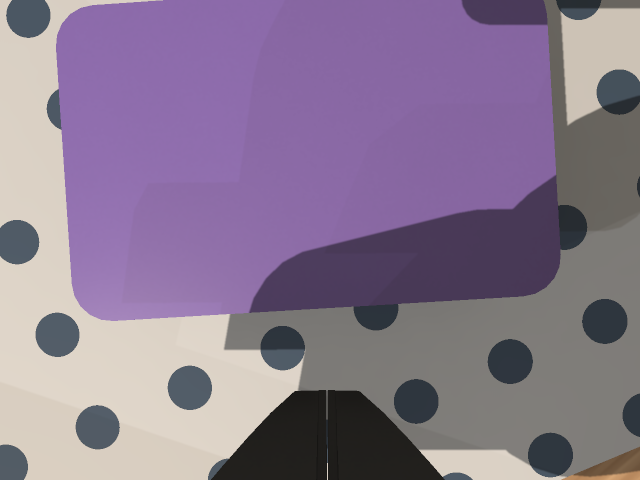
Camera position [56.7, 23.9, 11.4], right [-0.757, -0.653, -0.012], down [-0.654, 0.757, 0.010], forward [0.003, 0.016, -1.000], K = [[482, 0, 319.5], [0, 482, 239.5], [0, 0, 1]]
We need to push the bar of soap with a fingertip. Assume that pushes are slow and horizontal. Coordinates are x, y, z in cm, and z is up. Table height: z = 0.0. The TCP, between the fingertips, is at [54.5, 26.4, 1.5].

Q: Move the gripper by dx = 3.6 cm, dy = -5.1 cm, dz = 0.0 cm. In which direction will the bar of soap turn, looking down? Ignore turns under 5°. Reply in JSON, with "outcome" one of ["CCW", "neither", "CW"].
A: {"outcome": "CCW"}
